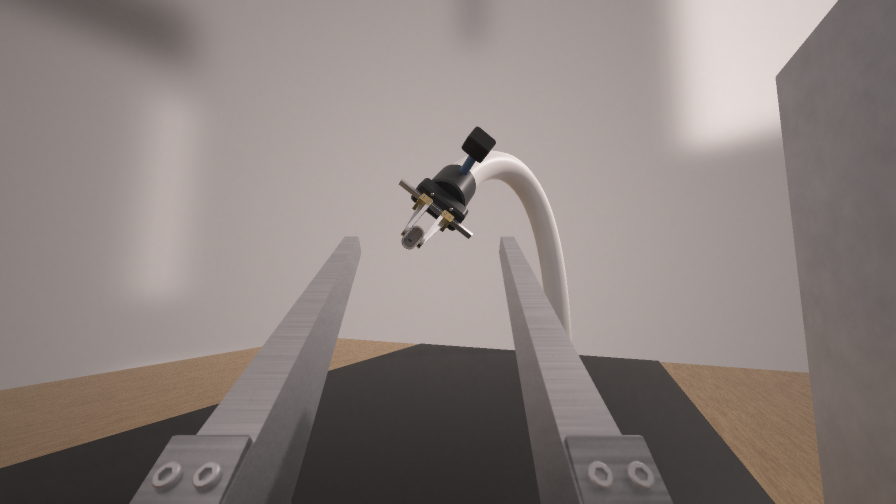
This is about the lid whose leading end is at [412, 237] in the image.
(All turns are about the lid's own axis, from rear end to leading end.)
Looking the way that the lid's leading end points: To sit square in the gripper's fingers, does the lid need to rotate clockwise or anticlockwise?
Clockwise
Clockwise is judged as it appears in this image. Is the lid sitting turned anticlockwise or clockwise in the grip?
Clockwise
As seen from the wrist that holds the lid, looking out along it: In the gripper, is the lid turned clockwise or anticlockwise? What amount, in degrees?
Anticlockwise, 4°
